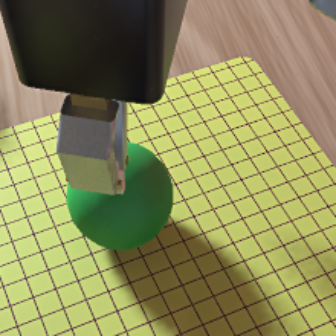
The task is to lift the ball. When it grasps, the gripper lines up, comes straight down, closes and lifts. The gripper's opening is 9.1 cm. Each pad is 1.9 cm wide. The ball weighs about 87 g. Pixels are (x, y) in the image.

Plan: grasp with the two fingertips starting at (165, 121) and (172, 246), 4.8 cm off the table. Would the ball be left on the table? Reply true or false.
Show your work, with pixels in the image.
Way in: clear.
The fingers overlap it by 1.0 cm from their tips.
They meet a corner or a slope.
That's too steep for friction to hold.
Answer: true
